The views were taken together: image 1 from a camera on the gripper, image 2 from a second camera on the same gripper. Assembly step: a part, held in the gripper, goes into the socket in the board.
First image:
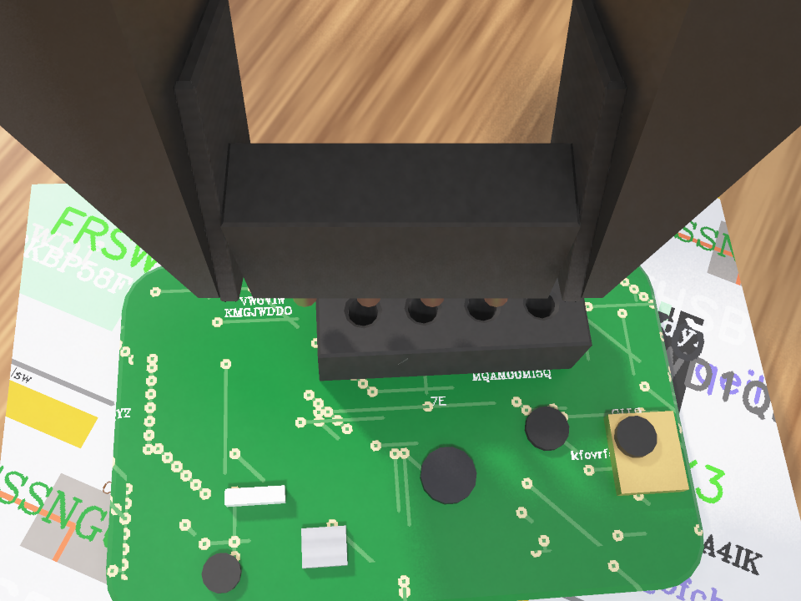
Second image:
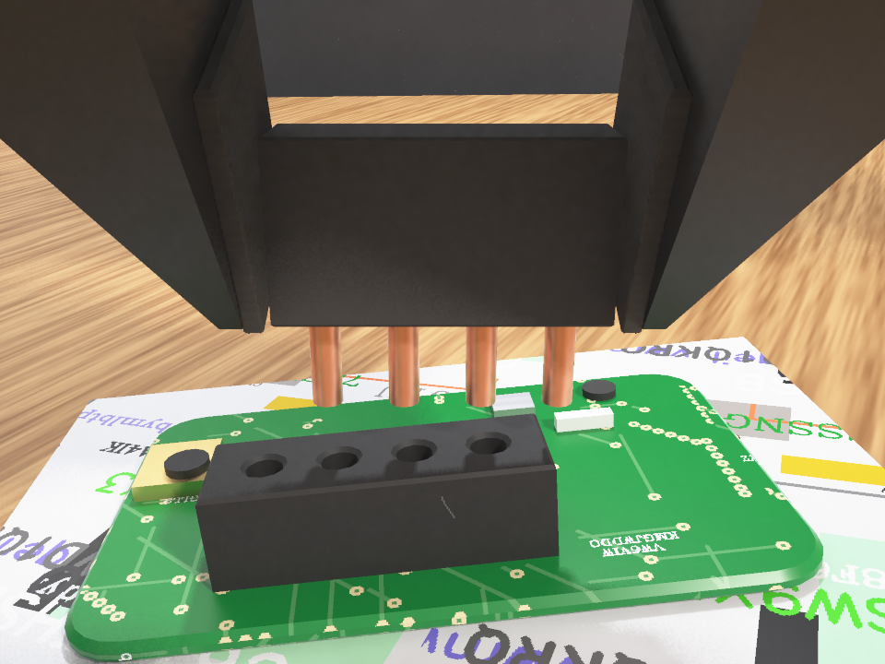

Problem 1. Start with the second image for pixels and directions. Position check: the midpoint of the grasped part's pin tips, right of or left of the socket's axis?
Right
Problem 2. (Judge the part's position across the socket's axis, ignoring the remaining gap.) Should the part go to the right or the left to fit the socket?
It should go to the left.
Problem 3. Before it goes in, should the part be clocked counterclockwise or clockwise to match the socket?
counterclockwise
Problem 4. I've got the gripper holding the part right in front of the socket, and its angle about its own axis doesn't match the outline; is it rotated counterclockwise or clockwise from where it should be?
It's rotated 4° clockwise from where it should be.
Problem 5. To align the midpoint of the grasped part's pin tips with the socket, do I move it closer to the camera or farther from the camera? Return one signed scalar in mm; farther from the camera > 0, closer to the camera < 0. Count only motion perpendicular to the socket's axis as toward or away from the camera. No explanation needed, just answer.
0
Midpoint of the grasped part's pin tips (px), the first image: (400, 295)
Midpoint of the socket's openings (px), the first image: (453, 306)
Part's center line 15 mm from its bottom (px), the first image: (400, 243)
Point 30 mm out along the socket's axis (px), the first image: (493, 194)
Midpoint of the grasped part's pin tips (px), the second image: (442, 400)
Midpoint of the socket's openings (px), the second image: (376, 453)
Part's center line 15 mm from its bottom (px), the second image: (442, 263)
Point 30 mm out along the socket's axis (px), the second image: (344, 174)
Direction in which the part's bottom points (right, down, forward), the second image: [0.00, 0.93, 0.36]
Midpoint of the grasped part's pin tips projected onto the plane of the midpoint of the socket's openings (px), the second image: (446, 445)
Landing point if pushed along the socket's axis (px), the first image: (397, 310)
